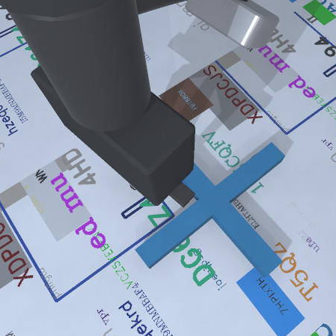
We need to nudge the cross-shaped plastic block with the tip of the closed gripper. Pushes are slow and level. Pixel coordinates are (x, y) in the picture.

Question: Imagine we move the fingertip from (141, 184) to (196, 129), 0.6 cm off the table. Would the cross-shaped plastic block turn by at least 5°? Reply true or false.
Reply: true
